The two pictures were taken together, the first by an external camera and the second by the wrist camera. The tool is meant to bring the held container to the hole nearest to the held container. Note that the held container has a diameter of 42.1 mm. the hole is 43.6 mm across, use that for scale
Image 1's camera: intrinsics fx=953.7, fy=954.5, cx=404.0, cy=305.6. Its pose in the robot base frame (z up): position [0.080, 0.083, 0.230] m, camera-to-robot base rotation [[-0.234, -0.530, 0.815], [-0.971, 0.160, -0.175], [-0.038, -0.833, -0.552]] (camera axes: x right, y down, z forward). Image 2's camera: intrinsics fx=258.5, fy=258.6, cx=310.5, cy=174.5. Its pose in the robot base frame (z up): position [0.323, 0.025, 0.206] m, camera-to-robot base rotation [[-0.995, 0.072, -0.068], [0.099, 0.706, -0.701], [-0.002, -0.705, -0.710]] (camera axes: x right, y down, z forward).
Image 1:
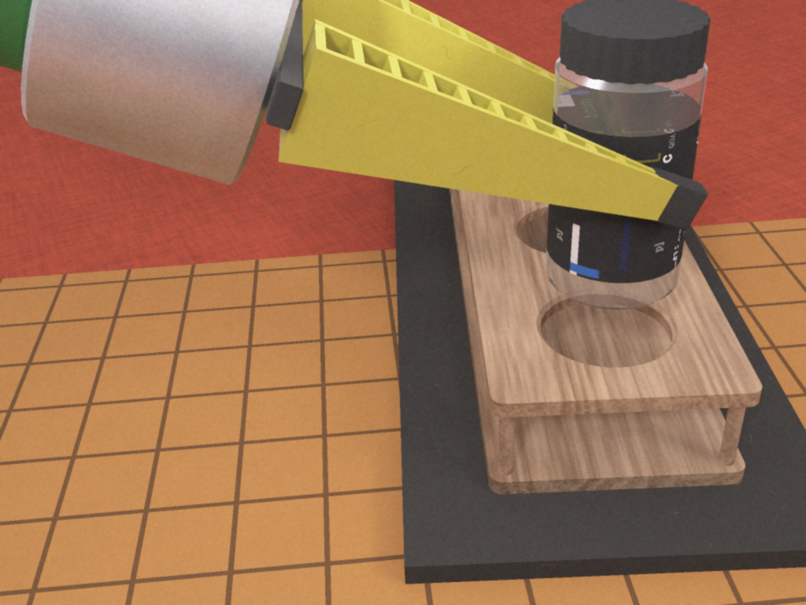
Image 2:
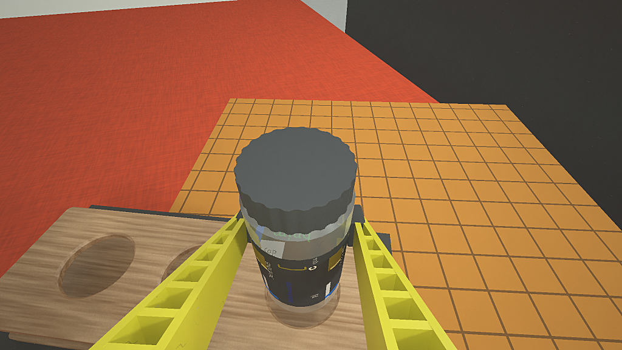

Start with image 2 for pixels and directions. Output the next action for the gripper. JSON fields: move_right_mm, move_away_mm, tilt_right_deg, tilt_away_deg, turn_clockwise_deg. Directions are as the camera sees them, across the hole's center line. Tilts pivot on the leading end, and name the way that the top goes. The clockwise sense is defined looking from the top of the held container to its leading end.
{"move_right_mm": -0.4, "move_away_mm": 0.2, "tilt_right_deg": 0, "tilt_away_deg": 0, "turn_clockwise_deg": 0}

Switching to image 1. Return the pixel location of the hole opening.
[606, 325]

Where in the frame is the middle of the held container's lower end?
[610, 276]

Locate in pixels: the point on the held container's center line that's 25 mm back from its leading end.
[617, 208]

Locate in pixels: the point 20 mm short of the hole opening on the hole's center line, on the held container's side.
[610, 274]

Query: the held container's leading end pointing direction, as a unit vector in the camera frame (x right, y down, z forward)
[0.04, 0.83, 0.55]

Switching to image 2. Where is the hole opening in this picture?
[302, 286]

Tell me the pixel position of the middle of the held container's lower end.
[302, 273]

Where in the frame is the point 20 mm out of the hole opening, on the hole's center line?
[301, 272]

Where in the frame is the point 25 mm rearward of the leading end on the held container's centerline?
[301, 251]

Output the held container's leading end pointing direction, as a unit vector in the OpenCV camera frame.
[0.00, 0.70, 0.71]

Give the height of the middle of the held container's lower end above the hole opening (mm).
19.5

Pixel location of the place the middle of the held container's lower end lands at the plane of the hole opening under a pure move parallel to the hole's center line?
[303, 287]

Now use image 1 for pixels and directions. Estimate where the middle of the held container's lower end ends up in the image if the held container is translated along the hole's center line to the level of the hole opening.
[606, 326]
